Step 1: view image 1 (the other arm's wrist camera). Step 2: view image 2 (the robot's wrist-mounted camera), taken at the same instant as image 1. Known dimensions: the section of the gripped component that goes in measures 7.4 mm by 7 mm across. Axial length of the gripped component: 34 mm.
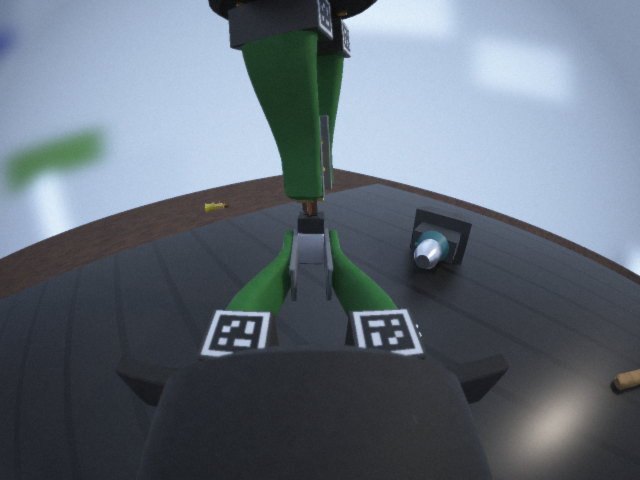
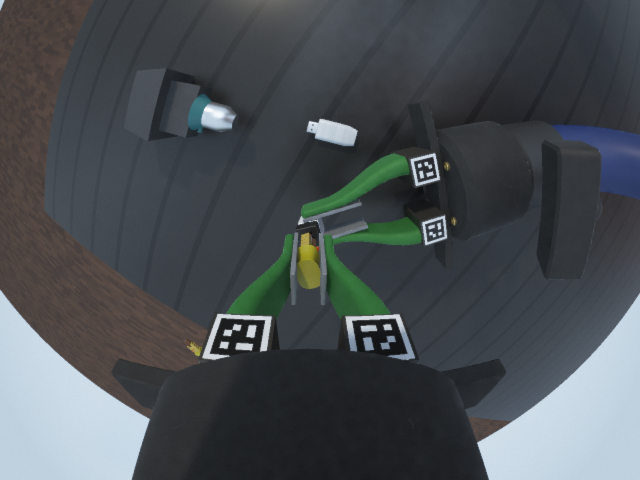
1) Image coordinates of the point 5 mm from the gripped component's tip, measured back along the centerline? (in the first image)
(310, 203)
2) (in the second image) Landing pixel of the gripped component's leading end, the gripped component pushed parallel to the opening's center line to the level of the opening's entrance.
(308, 237)
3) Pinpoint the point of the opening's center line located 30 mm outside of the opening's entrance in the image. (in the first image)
(311, 151)
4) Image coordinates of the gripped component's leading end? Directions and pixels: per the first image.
(311, 213)
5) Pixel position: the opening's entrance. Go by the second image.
(308, 237)
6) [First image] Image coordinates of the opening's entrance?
(311, 214)
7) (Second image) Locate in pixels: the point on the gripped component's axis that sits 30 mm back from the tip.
(308, 269)
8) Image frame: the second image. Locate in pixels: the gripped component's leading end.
(308, 238)
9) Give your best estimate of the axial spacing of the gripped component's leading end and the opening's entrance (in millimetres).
0 mm
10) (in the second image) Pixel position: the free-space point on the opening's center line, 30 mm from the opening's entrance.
(300, 266)
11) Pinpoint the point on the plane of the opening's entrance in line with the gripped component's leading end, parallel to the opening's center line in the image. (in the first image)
(311, 214)
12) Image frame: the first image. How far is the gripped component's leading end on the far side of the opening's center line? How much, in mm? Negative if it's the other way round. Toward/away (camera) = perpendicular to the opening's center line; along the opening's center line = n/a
0
